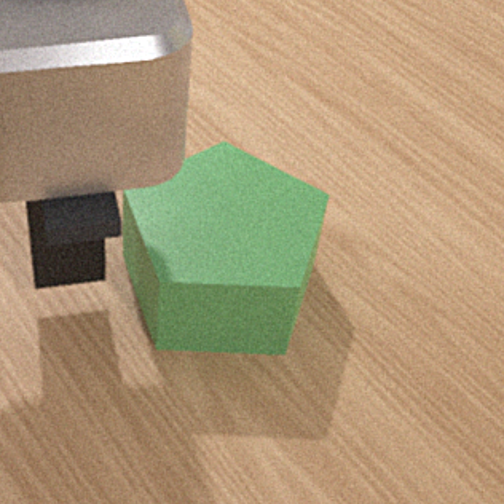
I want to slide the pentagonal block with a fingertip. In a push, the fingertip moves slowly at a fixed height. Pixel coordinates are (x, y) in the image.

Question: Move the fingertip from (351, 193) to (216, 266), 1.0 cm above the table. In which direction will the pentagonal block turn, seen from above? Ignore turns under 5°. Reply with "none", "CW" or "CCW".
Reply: none
